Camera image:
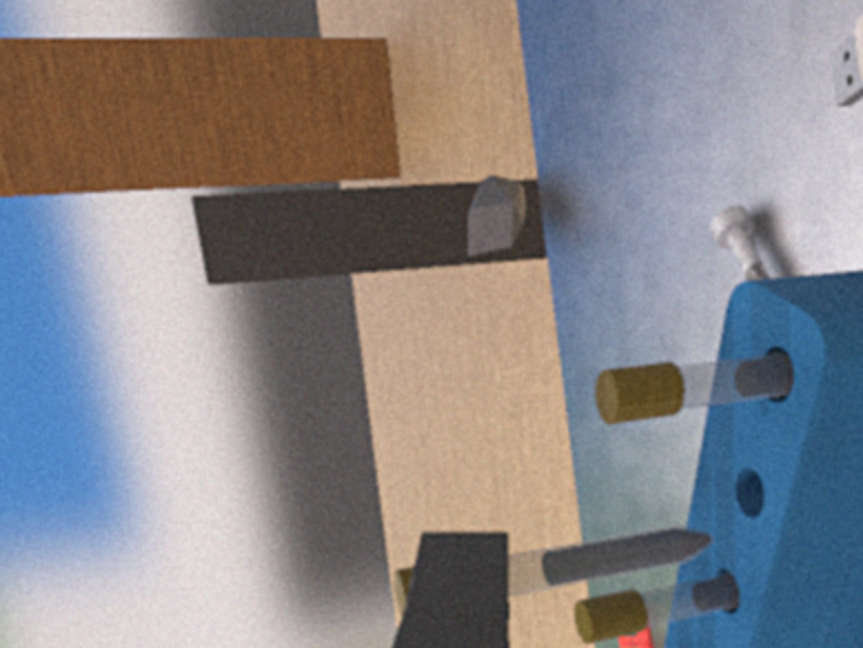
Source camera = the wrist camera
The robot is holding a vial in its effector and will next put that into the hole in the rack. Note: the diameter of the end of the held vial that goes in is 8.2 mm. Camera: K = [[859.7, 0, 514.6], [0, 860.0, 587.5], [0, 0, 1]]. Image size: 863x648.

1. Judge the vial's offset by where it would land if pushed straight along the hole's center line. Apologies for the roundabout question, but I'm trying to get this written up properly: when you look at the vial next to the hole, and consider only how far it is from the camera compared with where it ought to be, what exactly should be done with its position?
Move it farther from the camera

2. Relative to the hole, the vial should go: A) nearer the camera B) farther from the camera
B

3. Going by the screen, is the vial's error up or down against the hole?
The error is down on the screen.
